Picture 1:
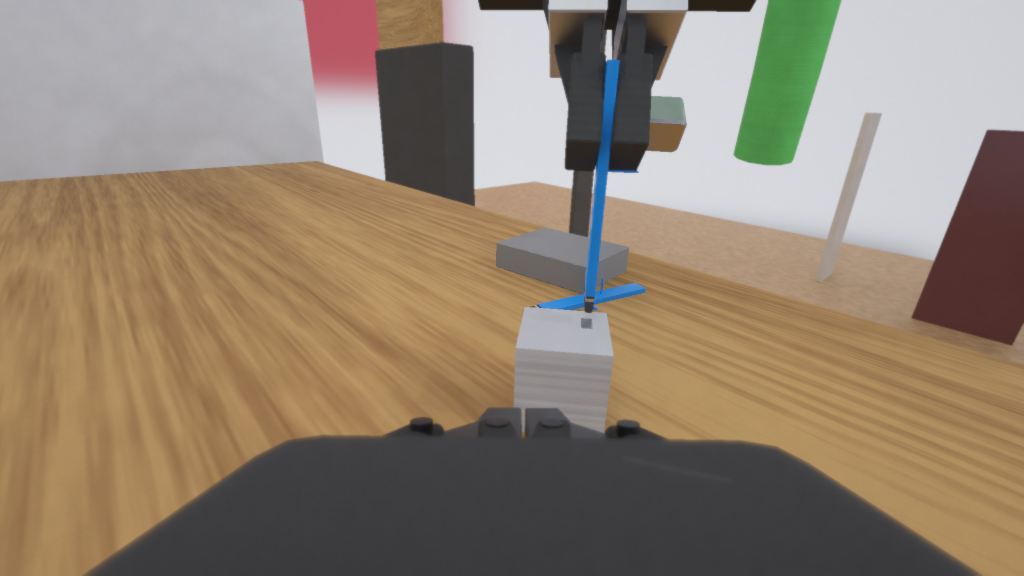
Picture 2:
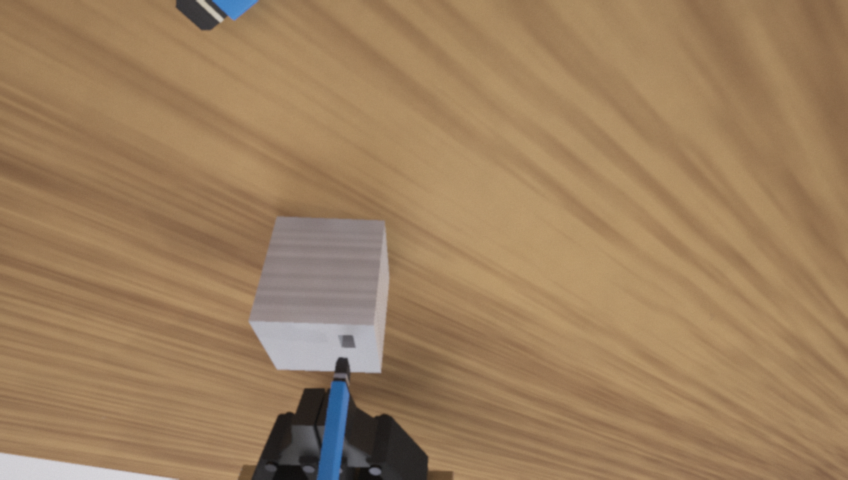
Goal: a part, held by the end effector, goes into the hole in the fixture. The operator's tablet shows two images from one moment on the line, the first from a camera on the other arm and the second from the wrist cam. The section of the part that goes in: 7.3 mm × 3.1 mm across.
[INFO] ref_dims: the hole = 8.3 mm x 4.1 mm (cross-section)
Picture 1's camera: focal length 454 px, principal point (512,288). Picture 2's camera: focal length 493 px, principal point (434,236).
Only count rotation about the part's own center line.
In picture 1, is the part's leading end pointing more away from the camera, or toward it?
Away
